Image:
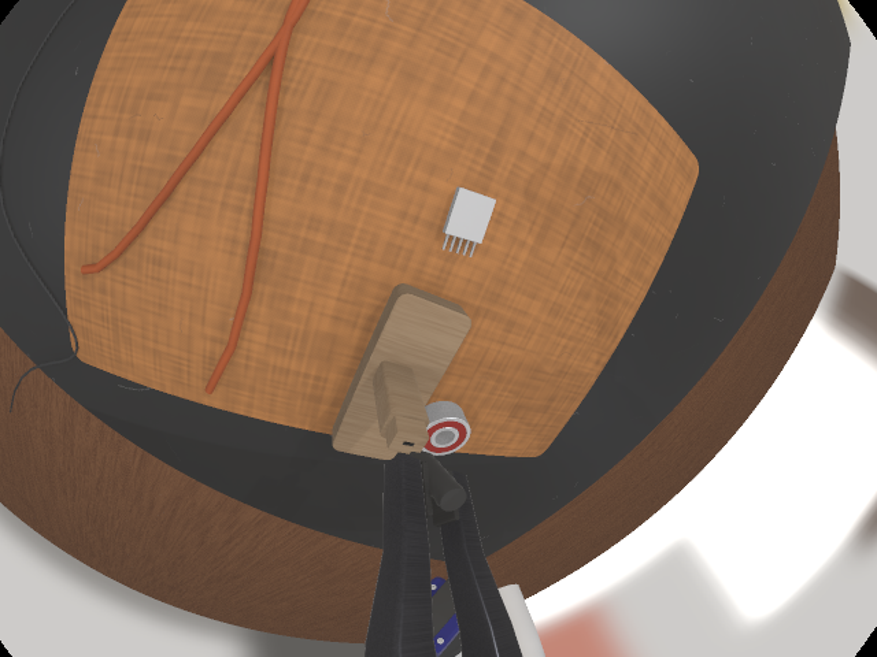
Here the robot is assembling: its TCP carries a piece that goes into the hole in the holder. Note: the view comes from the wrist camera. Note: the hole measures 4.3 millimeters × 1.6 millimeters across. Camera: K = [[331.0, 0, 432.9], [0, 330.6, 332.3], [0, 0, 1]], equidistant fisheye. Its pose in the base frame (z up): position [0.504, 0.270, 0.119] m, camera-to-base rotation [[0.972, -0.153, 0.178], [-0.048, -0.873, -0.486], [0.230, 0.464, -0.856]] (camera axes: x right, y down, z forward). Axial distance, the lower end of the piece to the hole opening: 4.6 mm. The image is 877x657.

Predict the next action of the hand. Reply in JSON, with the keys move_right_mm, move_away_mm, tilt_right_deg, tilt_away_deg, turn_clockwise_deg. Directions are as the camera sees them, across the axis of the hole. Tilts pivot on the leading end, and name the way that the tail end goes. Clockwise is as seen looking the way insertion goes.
{"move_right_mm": -1.2, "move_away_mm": -0.7, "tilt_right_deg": -14, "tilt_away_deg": 16, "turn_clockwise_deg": 1}
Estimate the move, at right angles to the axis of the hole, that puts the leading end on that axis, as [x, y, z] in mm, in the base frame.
[-1.3, 0.6, 0.0]
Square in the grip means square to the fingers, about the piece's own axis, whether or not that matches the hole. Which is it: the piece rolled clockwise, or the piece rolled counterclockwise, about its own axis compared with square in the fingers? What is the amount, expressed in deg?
Unclear from this view: probably between 4° counterclockwise and 53° counterclockwise. A closer look or another angle would help.
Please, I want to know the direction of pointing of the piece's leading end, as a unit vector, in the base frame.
[-0.22, -0.28, -0.93]
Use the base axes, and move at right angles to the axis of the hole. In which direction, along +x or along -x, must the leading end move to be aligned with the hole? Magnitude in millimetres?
-x, 1.3 mm
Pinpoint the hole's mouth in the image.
[408, 443]
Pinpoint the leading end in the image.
[414, 453]
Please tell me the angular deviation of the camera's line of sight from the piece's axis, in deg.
37°
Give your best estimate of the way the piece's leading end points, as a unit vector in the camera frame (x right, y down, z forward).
[-0.42, -0.16, 0.89]
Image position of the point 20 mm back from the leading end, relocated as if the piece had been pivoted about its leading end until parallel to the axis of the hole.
[425, 495]
